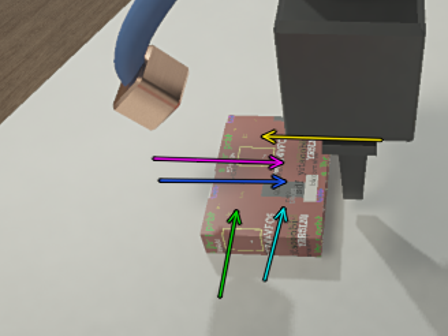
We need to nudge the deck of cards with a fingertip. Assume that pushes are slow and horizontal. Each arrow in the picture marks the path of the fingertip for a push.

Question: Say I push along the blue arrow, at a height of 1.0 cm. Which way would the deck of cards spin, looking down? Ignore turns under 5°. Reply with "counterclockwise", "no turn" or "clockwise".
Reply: no turn

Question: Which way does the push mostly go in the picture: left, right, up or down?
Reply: right

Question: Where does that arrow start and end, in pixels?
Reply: From (160, 180) to (284, 181)
